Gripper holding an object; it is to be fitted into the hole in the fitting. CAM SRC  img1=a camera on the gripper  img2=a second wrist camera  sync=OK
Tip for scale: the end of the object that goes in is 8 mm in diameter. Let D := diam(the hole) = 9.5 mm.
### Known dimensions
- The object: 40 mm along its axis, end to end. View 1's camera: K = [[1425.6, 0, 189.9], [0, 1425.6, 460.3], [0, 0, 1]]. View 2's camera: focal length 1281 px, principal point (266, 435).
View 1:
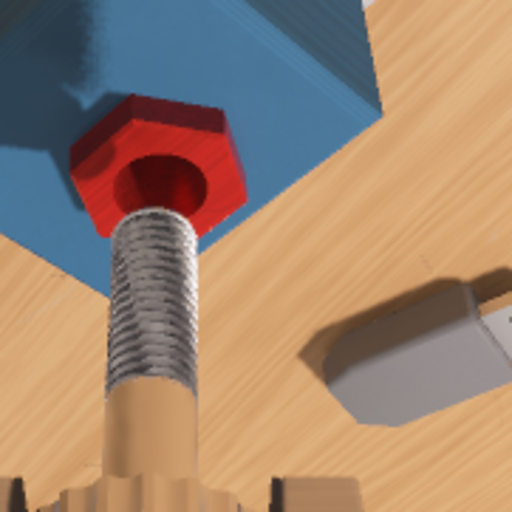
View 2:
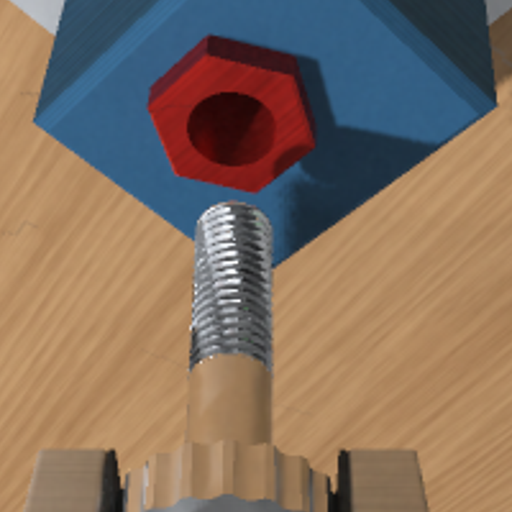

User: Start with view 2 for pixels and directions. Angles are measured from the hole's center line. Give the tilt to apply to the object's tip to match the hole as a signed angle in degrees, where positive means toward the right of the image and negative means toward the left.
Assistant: +2.8°
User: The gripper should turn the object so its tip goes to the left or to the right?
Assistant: So the tip goes to the right.
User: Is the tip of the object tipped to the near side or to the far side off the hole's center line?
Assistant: Near side
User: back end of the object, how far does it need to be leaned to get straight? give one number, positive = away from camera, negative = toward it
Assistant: -1.7°
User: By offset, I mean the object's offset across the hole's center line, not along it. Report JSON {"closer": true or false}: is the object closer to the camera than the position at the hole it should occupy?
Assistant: {"closer": false}
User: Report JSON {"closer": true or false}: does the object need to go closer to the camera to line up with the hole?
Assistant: {"closer": true}
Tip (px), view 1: (154, 237)
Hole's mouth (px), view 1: (160, 190)
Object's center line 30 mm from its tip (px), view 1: (149, 499)
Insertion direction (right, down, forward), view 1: [-0.05, -0.81, 0.59]
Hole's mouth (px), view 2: (232, 130)
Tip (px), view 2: (234, 228)
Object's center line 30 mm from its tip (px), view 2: (228, 463)
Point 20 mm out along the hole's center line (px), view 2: (218, 259)
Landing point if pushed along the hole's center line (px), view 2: (240, 162)
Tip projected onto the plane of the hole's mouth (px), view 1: (151, 158)
